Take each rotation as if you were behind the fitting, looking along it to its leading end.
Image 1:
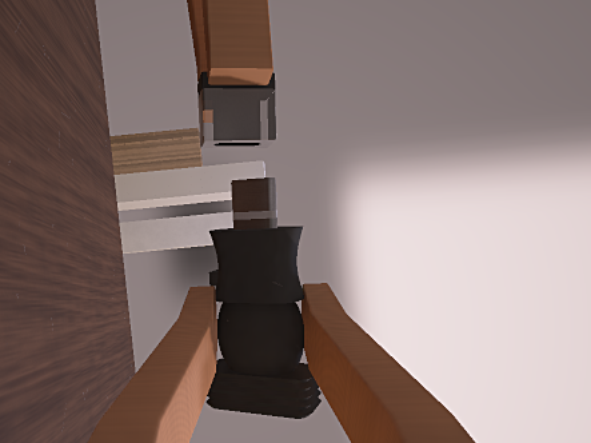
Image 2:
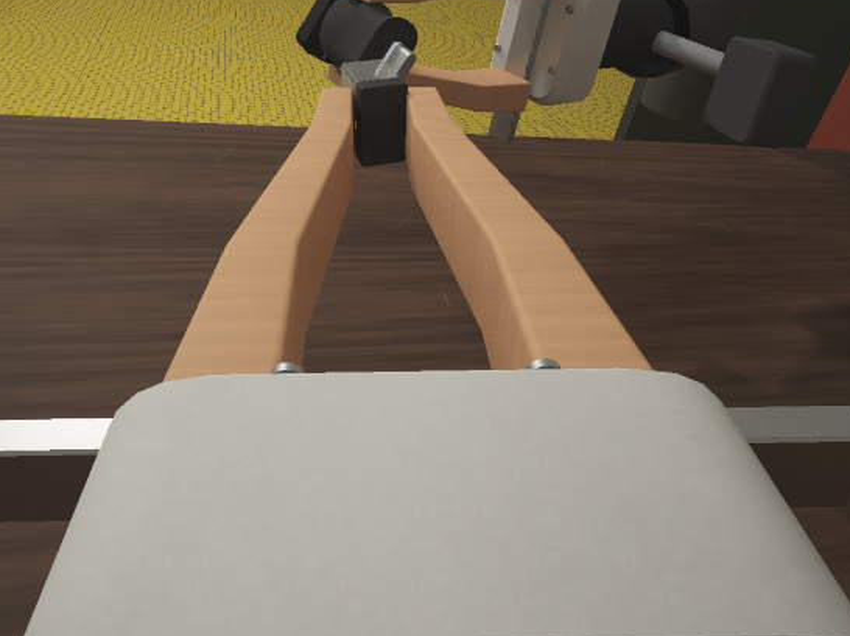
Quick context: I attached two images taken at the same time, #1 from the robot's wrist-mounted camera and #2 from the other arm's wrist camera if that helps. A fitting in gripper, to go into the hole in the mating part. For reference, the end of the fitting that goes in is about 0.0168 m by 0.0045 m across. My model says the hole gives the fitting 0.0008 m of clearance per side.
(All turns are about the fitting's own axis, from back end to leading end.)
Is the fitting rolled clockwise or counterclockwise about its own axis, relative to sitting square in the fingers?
counterclockwise
